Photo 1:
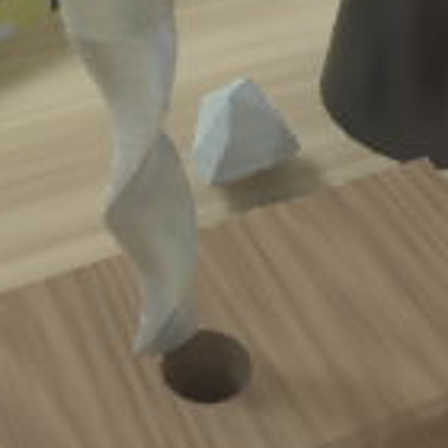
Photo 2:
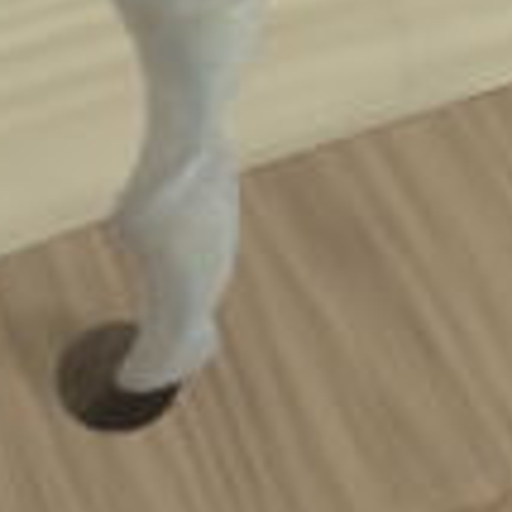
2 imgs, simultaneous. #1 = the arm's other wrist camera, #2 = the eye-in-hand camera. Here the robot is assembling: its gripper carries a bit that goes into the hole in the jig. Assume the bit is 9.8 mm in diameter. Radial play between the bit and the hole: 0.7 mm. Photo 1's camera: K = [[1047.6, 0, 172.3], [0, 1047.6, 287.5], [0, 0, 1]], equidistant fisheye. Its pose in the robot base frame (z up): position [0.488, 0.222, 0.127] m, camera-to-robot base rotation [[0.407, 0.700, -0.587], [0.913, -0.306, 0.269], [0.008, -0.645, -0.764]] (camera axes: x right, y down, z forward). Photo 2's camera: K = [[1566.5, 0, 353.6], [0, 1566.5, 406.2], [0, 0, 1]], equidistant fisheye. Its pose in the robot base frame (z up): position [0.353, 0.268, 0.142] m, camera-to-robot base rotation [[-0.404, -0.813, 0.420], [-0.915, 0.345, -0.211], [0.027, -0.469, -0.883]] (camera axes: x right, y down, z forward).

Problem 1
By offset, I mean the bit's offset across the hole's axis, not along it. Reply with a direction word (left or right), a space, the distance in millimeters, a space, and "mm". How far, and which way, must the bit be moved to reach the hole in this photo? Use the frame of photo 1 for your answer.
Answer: right 4.8 mm
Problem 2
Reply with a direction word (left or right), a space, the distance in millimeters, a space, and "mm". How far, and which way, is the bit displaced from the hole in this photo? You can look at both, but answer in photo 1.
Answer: left 4.8 mm
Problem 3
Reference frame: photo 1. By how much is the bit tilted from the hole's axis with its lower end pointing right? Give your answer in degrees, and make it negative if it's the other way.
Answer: 5
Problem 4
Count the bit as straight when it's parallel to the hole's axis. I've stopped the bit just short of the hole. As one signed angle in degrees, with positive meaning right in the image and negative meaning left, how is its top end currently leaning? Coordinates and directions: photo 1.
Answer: -5°
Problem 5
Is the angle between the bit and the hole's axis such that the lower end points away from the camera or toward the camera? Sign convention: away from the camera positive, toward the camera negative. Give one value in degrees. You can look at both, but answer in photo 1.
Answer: 1
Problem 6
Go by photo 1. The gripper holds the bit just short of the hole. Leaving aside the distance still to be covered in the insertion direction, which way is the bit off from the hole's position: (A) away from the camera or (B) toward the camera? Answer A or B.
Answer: A
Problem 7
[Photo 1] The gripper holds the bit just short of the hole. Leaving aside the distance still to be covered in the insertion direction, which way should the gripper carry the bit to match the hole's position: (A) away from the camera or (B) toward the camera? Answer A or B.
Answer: B
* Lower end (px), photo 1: (167, 334)
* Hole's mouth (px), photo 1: (206, 366)
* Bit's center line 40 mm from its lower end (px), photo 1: (127, 73)
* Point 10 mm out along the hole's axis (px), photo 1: (209, 315)
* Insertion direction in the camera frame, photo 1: [-0.01, 0.65, 0.76]
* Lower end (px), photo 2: (167, 359)
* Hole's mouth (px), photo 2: (118, 376)
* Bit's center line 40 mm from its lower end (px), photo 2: (182, 39)
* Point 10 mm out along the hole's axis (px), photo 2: (105, 316)
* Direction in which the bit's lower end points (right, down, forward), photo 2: [-0.12, 0.48, 0.87]
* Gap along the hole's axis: 4.9 mm
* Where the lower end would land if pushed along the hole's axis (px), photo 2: (171, 387)
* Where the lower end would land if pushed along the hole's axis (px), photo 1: (167, 358)
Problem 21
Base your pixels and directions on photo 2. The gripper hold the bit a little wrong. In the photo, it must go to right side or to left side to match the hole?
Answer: Left side
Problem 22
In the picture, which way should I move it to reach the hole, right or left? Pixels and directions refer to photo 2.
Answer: left
